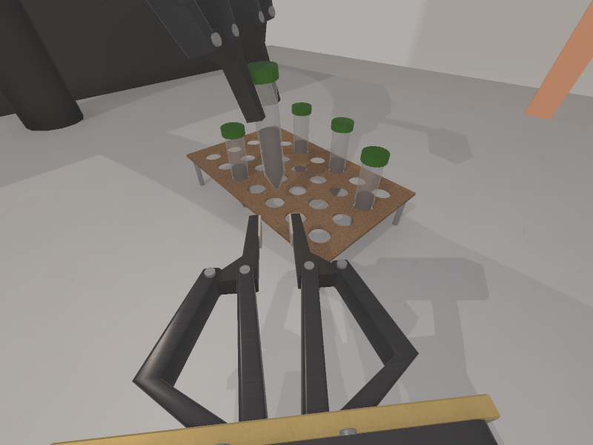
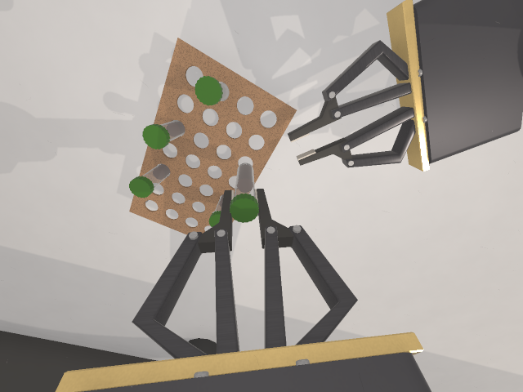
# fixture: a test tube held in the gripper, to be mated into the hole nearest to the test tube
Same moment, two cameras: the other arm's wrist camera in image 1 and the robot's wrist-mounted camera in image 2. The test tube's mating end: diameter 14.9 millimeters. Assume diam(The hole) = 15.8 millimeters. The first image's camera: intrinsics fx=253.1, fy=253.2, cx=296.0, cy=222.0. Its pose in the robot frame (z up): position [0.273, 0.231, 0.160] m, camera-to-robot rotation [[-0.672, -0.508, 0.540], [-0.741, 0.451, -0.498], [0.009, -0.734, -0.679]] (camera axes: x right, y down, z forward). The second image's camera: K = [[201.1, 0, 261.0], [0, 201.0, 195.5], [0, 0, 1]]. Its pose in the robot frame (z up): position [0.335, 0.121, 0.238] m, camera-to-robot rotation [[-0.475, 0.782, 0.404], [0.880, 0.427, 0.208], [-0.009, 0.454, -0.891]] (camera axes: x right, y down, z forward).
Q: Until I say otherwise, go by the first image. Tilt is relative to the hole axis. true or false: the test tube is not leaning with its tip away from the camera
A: false
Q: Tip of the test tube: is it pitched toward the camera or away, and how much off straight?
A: Away, 3°
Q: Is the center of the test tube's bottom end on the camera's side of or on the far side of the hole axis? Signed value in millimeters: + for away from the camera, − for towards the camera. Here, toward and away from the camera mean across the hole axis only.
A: -2.6
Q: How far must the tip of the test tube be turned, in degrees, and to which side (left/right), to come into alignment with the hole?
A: 4 degrees, left
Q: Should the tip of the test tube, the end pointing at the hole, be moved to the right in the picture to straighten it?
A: No
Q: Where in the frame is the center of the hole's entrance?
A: x=274, y=201
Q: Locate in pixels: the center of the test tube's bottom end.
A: x=276, y=188
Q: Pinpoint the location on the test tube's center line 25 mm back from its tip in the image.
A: x=272, y=158
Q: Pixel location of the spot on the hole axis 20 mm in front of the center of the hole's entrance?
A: x=273, y=179
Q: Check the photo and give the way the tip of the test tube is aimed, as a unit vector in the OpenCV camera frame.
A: [0.05, 0.70, 0.71]
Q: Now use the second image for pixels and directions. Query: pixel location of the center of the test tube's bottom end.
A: x=245, y=165
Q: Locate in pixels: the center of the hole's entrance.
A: x=245, y=163
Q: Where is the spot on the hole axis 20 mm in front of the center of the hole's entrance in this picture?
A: x=243, y=170
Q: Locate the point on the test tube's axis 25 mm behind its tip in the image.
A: x=245, y=175
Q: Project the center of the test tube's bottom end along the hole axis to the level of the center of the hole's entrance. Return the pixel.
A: x=246, y=160
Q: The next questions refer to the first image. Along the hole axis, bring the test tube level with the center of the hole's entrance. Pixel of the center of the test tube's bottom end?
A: x=277, y=203
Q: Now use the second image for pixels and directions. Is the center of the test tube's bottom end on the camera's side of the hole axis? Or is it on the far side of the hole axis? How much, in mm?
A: 3.3 mm to the camera's side
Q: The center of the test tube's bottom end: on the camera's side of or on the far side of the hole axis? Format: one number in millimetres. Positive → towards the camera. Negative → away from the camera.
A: +3.3
